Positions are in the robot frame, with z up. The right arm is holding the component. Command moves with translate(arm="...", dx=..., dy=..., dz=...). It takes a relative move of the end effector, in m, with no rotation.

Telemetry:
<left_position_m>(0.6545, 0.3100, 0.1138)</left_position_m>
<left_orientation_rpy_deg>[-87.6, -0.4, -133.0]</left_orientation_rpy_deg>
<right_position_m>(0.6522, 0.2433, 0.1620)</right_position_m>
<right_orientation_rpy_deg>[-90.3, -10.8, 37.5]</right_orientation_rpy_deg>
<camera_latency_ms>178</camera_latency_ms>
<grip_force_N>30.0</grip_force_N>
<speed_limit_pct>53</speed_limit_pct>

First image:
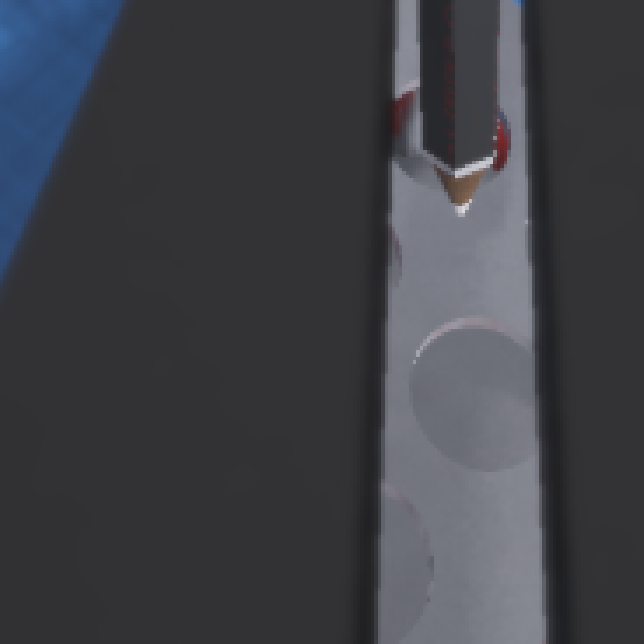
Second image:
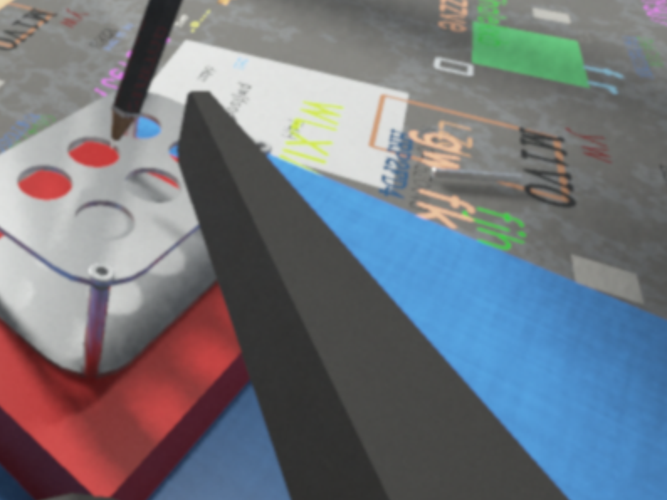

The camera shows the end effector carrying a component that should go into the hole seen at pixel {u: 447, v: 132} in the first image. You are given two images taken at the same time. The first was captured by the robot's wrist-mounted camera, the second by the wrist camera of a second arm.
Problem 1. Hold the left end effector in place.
translate(arm="left", dx=0.0000, dy=0.0000, dz=0.0000)
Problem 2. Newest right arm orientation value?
[-90.3, -10.8, 37.5]
